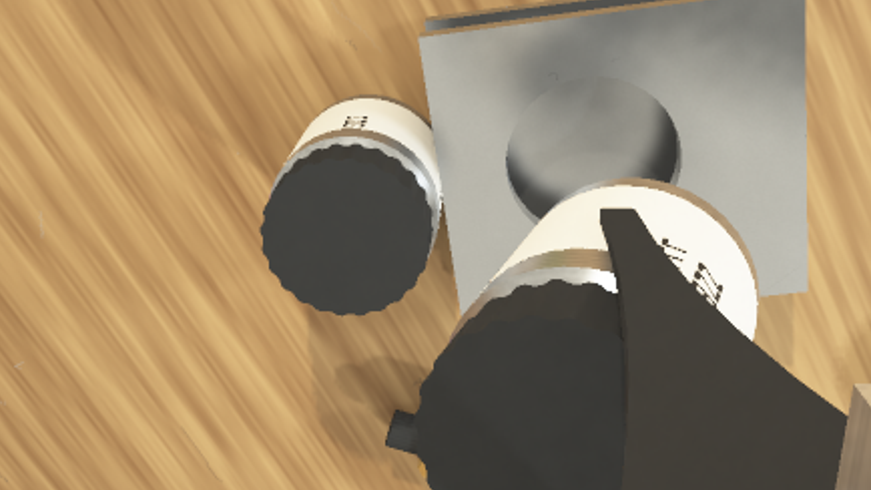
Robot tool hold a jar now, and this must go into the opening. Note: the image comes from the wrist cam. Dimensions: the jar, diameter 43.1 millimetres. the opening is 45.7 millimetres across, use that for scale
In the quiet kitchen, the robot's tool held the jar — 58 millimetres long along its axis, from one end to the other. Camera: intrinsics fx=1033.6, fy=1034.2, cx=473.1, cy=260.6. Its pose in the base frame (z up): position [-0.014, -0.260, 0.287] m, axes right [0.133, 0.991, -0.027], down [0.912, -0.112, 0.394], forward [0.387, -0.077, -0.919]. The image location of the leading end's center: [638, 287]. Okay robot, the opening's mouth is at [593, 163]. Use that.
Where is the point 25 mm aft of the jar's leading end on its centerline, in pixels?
[608, 347]
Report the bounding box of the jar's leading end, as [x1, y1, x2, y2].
[535, 185, 748, 382]
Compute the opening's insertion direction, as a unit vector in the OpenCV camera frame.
[0.03, -0.39, 0.92]
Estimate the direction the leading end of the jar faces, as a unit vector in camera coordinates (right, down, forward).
[0.33, -0.36, 0.87]
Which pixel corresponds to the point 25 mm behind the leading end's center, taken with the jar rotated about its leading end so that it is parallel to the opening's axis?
[657, 352]
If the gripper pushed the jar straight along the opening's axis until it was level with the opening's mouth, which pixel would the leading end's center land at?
[598, 148]
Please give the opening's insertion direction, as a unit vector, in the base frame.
[0.00, 0.00, -1.00]
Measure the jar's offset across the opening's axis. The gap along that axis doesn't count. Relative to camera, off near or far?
Near
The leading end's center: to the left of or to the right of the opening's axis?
right
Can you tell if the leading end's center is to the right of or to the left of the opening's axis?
right
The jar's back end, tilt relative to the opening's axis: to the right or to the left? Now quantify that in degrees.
left, 17°
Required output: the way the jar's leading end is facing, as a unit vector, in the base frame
[0.05, 0.30, -0.95]
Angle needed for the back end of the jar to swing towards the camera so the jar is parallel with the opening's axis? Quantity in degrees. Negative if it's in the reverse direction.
-6
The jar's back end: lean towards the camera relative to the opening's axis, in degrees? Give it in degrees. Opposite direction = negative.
+6
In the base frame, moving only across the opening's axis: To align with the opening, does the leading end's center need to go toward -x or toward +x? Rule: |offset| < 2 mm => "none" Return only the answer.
+x
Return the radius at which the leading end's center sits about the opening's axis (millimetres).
4.1 mm
